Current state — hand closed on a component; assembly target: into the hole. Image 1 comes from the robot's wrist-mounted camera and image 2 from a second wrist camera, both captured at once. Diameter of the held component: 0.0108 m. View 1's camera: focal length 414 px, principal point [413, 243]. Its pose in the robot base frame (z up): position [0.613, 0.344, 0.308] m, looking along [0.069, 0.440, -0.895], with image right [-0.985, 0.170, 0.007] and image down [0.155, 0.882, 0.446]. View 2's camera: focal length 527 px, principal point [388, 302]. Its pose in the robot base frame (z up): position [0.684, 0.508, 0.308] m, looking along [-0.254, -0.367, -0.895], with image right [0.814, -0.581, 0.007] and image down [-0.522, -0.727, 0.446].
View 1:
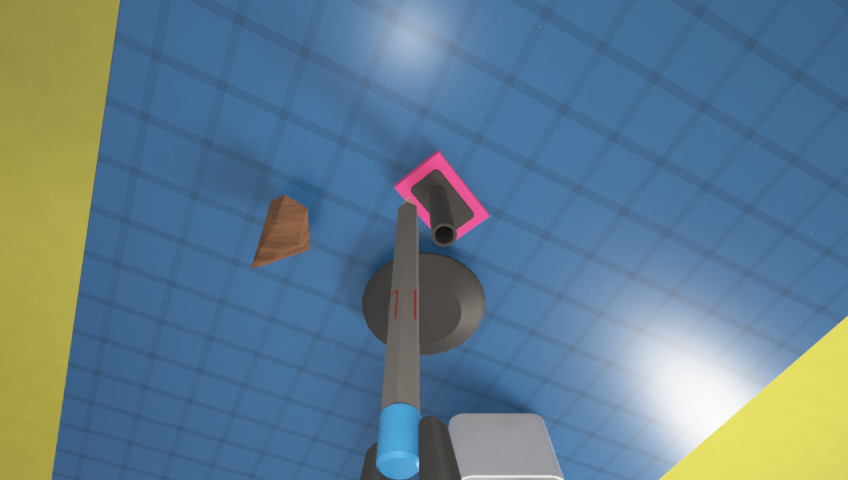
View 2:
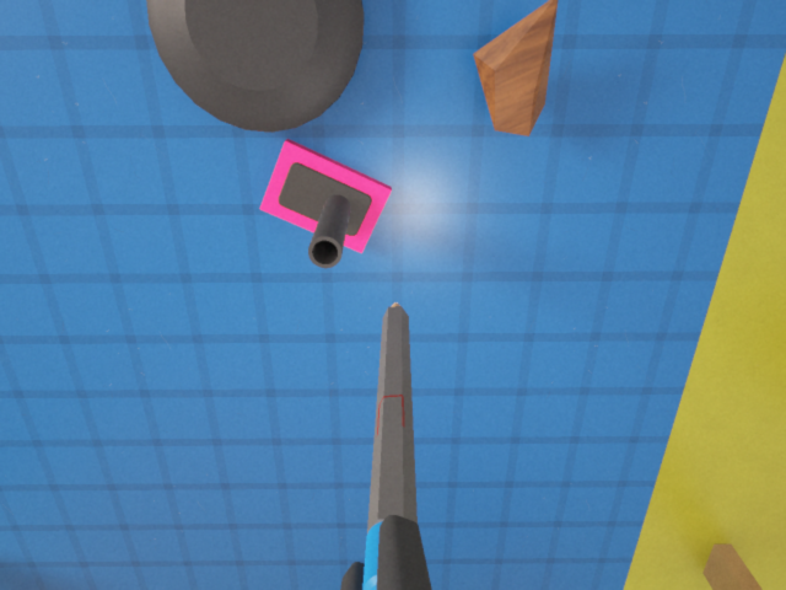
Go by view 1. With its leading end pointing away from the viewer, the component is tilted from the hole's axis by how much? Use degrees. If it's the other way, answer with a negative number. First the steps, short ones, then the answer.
If it were straight, the component would be seen about 20° from end-on
It's seen about 25° from end-on
Its rear end leans 25 - 20 = 5° away from the viewer, so its leading end points toward the viewer
So: -5
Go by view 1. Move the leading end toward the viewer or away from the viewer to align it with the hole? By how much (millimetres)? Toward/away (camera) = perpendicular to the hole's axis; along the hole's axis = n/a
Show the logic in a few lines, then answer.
View 1: leading end at [408, 198], hole at [444, 235]
View 2: leading end at [395, 303], hole at [325, 252]
Let g be the gap along the axis, d the offset away from view 1's camera, and s the offset to the right in view 1
s ≈ -18.2 mm
In view 1 it looks -22.7 mm out along the axis: 0.43 g + 0.9 d + 0.08 s = -22.7
In view 2 it looks 12.9 mm out along the axis: 0.37 g - 0.61 d + 0.7 s = 12.9
Solving: g = 17.0 mm, d = -31.7 mm
So: 31.7 mm away
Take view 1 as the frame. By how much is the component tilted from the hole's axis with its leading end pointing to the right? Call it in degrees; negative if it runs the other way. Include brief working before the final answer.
Leading end at [408, 198]
50 mm back along its center line: [406, 247]
If it were straight, that would be at [408, 239]
The difference has a component of 2.5 px to the left
At about 2.32 px/mm, that's 2.5 / 2.32 = 1.1 mm
Its rear end leans asin(1.1 / 50) = 1° that way, so its leading end points to the right
So: 1
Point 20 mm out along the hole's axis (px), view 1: [446, 250]
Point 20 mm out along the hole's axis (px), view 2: [320, 269]
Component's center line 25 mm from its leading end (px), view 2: [395, 326]
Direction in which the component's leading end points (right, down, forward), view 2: [0.02, -0.37, 0.93]
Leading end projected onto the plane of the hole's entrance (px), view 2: [395, 287]
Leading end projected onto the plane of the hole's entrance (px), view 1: [408, 188]
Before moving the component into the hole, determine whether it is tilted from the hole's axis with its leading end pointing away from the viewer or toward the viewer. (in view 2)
Away
